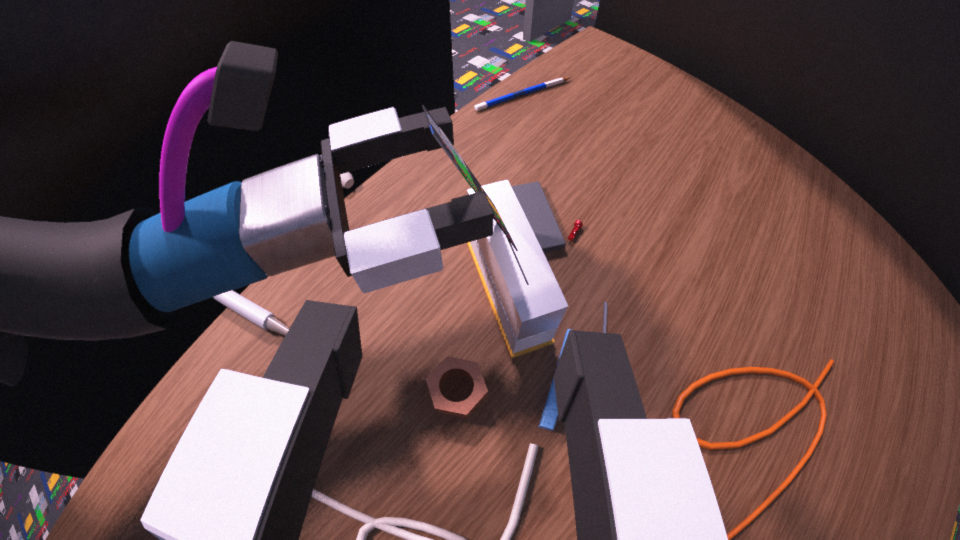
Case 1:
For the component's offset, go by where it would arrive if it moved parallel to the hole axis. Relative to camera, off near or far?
Far
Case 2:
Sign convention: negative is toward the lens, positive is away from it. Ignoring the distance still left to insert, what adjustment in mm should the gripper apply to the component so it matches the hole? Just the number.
-5.7
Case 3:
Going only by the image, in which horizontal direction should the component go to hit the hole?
Rightward
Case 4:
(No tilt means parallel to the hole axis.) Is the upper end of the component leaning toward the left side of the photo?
Yes
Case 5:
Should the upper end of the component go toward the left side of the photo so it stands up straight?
No
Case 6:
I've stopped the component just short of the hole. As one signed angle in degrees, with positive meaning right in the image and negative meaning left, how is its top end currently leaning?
-32°
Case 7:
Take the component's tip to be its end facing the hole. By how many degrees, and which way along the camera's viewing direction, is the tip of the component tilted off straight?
11° toward the camera
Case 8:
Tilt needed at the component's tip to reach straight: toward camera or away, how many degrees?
Away, 11°
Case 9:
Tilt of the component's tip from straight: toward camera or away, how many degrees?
Toward, 11°
